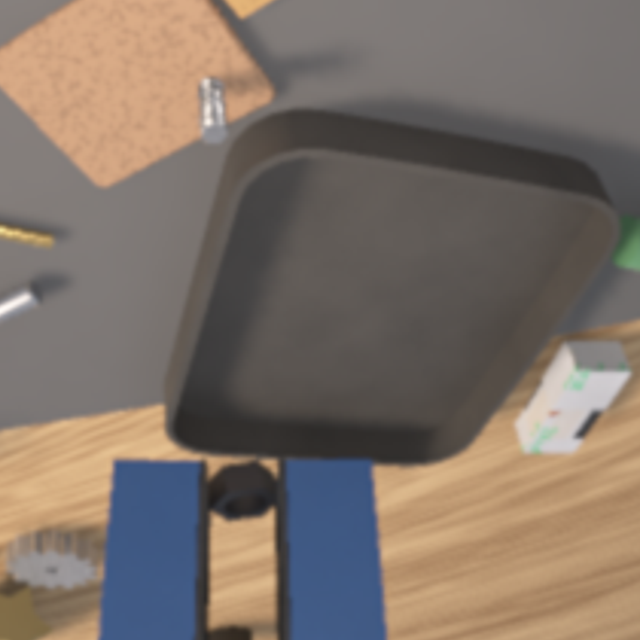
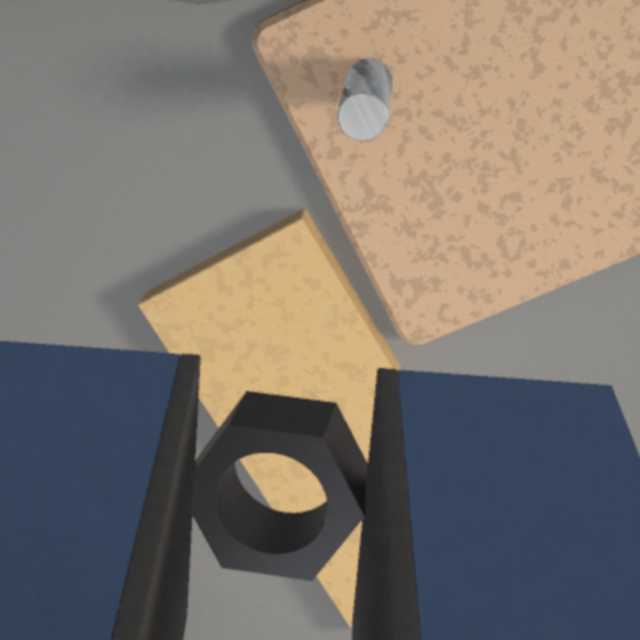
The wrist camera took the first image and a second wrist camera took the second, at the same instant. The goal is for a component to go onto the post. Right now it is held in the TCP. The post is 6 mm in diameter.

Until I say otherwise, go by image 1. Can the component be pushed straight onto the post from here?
No. Tilt the component's tail end 5° left, pivoting on its leading end. Then guide it straight on.
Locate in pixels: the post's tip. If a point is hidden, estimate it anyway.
(214, 134)
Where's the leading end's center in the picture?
(240, 477)
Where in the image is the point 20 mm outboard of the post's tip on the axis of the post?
(218, 194)
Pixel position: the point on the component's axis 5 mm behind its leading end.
(245, 504)
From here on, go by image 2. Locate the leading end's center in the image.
(287, 464)
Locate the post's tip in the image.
(362, 117)
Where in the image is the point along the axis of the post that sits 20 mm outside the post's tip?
(351, 166)
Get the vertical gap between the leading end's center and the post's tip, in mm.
85.2 mm
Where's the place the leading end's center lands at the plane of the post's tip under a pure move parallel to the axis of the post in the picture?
(362, 116)
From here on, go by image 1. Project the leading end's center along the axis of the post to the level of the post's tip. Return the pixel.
(214, 134)
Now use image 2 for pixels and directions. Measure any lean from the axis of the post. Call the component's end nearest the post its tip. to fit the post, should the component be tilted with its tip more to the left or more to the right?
left
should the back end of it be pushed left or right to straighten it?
right
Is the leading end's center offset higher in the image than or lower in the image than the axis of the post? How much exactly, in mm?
Higher, 0.1 mm
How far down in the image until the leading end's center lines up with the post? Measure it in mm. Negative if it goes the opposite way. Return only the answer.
+0.1
